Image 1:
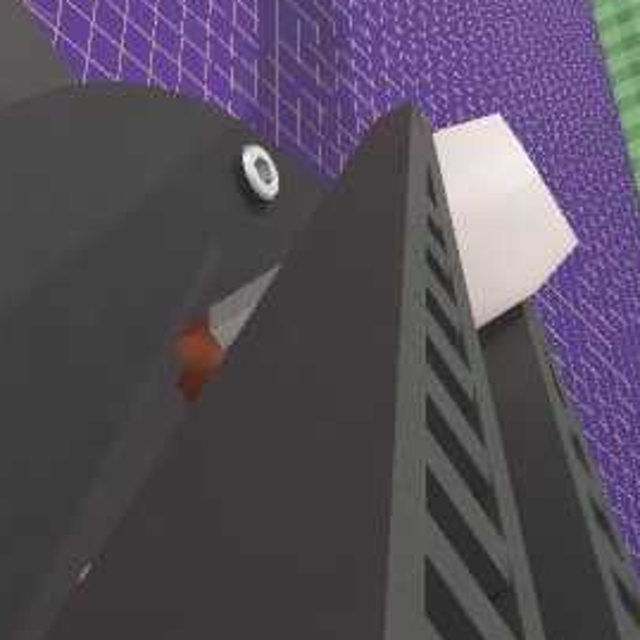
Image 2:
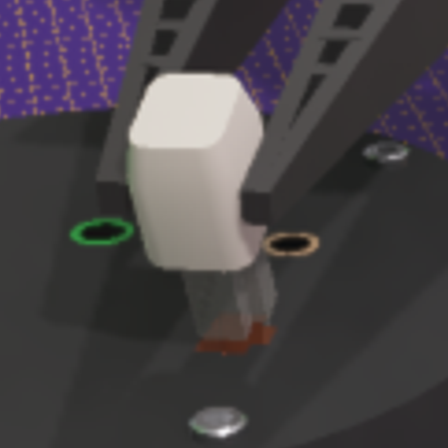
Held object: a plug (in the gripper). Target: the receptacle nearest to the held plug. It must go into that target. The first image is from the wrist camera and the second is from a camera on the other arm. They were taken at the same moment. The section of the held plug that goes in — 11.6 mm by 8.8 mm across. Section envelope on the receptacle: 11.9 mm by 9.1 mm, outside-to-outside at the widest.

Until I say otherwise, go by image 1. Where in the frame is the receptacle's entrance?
(213, 373)

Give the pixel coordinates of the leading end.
(237, 364)

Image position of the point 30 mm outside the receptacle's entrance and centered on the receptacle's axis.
(473, 259)

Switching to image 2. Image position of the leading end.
(233, 309)

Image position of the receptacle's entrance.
(232, 332)

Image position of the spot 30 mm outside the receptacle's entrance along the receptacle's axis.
(218, 122)

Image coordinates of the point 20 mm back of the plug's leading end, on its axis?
(206, 198)

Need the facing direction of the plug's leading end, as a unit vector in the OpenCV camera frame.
[0.17, 0.78, 0.61]

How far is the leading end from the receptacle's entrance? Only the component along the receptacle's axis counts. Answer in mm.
3.2 mm

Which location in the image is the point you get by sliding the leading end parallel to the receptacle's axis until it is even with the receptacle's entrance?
(234, 330)

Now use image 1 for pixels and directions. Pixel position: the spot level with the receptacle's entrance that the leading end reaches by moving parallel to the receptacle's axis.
(210, 376)

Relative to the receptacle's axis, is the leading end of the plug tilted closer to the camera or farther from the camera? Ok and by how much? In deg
18° closer

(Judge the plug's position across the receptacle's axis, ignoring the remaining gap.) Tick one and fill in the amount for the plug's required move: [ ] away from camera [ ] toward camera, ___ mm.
Away from camera, 0.7 mm

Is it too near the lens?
Yes
